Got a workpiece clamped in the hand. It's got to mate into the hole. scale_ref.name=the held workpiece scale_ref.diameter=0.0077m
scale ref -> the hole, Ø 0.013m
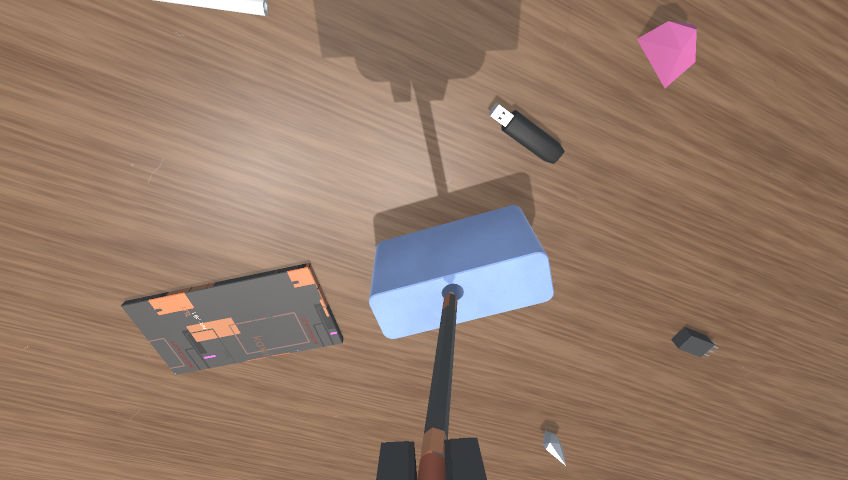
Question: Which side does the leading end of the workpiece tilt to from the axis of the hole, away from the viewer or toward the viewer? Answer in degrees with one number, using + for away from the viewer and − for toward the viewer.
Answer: 14.2

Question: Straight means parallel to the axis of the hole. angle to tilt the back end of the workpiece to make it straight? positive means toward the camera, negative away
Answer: -14.2°

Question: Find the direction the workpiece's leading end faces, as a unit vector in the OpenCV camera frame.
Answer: [0.11, -0.30, 0.95]

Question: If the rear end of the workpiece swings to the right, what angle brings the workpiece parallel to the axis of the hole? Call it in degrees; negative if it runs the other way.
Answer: 6.2

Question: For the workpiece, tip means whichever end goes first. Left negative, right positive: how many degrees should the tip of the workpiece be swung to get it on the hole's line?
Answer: -6.2°

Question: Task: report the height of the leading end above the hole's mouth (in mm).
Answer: 3.6

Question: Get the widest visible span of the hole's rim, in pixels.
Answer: 22

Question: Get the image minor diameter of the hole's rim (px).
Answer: 17

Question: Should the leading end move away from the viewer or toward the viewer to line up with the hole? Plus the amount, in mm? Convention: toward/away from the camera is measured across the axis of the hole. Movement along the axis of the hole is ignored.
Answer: 3.9 mm away

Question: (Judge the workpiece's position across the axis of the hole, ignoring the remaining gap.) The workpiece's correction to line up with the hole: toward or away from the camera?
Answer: Away

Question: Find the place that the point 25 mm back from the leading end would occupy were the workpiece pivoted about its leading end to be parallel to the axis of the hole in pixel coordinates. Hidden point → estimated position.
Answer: (456, 321)

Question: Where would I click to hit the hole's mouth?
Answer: (452, 292)

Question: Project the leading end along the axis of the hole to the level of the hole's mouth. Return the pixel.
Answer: (450, 287)
